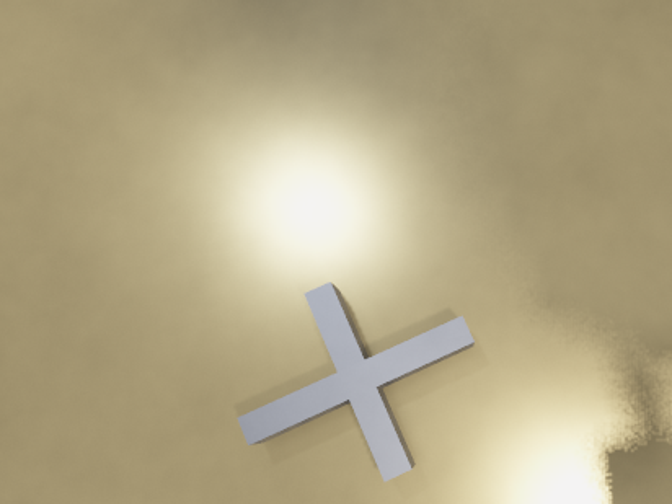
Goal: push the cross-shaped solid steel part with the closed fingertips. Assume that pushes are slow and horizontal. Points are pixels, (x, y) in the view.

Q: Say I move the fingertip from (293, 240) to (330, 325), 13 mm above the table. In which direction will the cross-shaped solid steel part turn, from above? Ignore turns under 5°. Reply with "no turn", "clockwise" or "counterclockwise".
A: no turn
